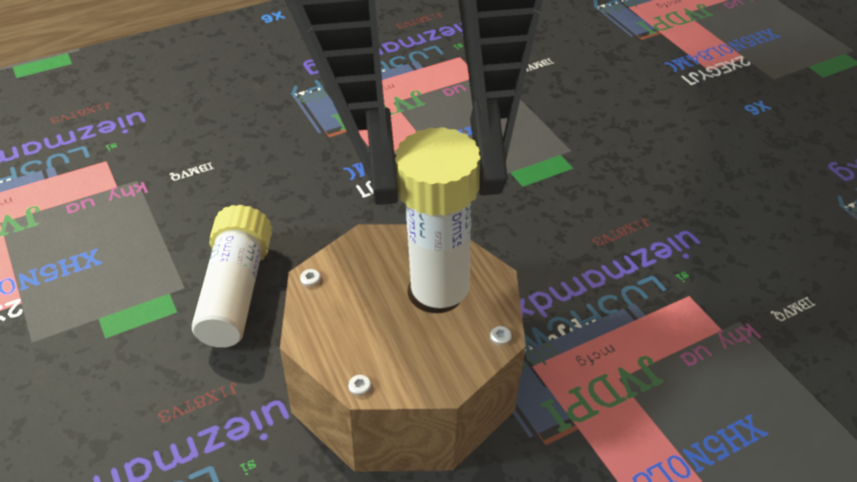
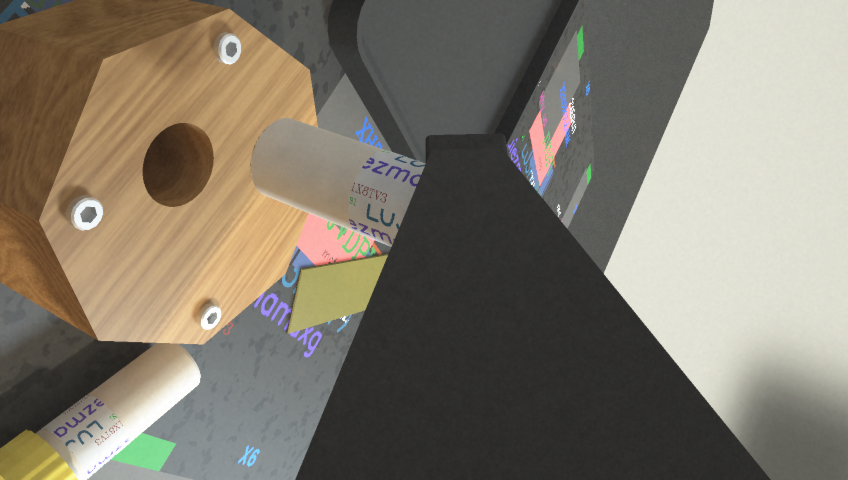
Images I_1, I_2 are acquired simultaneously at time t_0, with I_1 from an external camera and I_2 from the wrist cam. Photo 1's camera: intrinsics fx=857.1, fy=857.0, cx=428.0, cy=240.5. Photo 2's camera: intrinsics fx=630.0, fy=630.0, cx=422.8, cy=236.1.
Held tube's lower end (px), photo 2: (276, 156)
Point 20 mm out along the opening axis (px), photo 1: (437, 246)
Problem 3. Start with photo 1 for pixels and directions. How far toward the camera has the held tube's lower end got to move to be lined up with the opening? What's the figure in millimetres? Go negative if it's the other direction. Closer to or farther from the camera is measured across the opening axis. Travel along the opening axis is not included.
-11.8
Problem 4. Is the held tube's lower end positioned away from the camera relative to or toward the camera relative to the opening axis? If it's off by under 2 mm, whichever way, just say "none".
Toward
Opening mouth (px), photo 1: (435, 291)
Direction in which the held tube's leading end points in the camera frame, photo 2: [-0.86, -0.33, 0.39]
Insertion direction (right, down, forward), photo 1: [-0.02, 0.69, 0.72]
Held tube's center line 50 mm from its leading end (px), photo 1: (437, 155)
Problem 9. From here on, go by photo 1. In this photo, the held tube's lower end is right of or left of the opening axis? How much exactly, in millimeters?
Right, 1.3 mm
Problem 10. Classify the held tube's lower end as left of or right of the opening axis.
Right
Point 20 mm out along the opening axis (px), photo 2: (251, 192)
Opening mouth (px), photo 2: (180, 165)
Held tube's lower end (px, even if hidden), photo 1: (440, 287)
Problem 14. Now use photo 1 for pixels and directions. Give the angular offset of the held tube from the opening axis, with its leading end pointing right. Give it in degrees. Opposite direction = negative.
+2.5
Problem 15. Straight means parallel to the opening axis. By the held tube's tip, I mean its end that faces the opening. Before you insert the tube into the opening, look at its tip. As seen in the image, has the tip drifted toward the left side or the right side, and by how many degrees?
The right side, 2.5 degrees
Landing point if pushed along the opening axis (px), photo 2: (222, 138)
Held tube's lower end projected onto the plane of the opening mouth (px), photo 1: (438, 321)
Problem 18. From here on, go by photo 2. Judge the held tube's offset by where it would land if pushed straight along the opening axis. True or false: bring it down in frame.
True
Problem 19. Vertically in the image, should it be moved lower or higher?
Lower
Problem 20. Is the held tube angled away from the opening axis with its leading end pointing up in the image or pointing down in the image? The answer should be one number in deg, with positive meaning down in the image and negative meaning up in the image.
-1.4
